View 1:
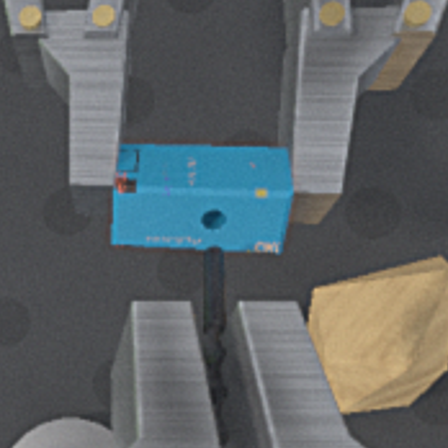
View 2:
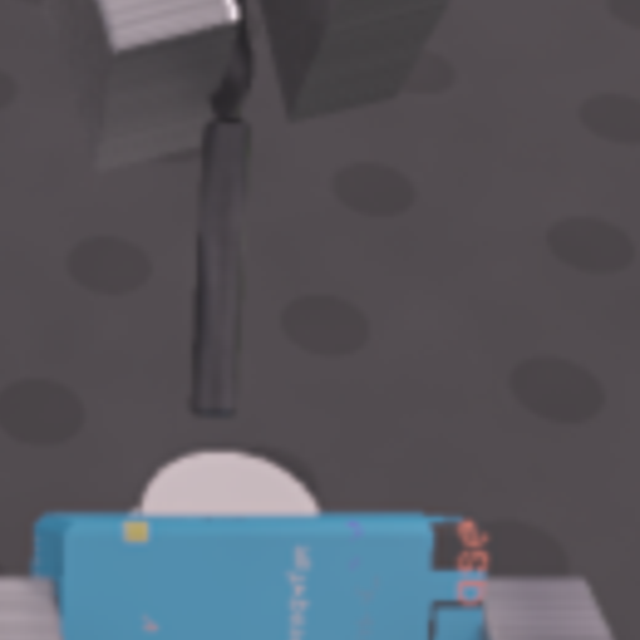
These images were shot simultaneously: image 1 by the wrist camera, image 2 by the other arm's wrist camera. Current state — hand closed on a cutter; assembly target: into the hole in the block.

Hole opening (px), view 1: (213, 220)
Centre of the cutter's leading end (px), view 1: (213, 252)
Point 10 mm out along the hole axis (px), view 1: (214, 249)
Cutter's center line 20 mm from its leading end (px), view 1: (214, 319)
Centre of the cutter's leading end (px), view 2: (213, 415)
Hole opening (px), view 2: (216, 517)
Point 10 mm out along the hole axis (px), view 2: (222, 394)
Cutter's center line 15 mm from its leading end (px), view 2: (222, 227)
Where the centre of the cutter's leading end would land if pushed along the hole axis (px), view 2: (208, 516)
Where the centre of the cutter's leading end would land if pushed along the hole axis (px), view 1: (213, 228)
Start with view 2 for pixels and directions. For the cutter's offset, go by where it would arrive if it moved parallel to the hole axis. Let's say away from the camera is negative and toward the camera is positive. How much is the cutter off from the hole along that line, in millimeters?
-1.8 mm
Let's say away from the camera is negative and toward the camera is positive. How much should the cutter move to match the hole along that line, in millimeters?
+1.8 mm
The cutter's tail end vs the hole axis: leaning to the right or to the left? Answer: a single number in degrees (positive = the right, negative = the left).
0
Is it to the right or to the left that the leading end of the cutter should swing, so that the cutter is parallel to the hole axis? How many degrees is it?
0 deg
